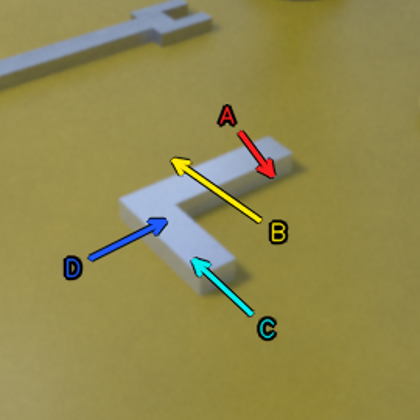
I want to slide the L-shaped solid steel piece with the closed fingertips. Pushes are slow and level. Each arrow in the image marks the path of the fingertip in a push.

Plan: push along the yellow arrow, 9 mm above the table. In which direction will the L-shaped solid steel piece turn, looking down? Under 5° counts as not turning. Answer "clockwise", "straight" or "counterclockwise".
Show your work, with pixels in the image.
The push goes from (259, 220) to (174, 160).
In the image, it goes mostly left.
The center of mass is at (201, 205).
The push's line passes above the center of mass.
Pushing left, above the center of mass, turns it counterclockwise.
Answer: counterclockwise
